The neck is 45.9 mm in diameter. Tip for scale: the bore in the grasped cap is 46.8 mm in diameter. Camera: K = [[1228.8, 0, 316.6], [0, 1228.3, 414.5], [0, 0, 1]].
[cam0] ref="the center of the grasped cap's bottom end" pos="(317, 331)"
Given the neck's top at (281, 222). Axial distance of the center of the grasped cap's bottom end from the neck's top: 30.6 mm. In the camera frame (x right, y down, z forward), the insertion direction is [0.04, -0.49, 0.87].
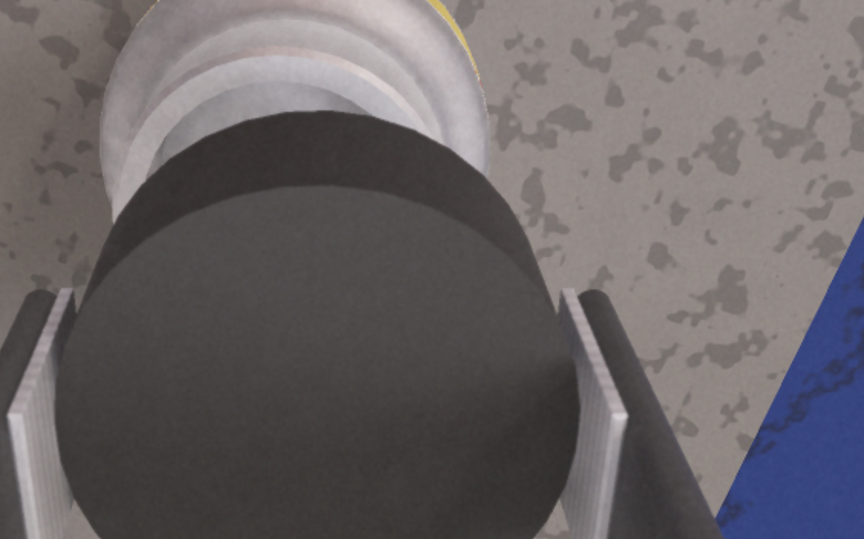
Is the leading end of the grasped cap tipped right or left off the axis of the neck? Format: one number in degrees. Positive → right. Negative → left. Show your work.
Leading end at (317, 331)
20 mm back along its center line: (317, 423)
If it were straight, that would be at (308, 418)
The difference has a component of 9.4 px right
At about 10.13 px/mm, that's 9.4 / 10.13 = 0.9 mm
Its back end leans asin(0.9 / 20) = 3° that way, so its leading end points left
=> -3
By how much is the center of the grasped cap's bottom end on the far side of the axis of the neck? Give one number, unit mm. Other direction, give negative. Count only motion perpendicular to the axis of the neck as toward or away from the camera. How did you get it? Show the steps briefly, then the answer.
Leading end at (317, 331), neck at (281, 222)
Gap along the axis ≈ 30.6 mm
Pushed straight on, it lands at (326, 234)
Its miss has a component of 5.2 px farther from the camera
Scale that way ≈ 7.04 px/mm
Offset = 5.2 / 7.04 = 0.7 mm
=> 0.7
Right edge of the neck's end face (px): (442, 246)
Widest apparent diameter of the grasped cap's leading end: 452 px
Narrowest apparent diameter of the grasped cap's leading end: 403 px
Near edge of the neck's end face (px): (303, 57)
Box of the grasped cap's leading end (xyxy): [91, 110, 542, 515]
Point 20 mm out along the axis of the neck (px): (269, 280)
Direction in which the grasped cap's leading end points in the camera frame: [0.00, -0.51, 0.86]
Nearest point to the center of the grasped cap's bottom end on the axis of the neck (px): (262, 317)
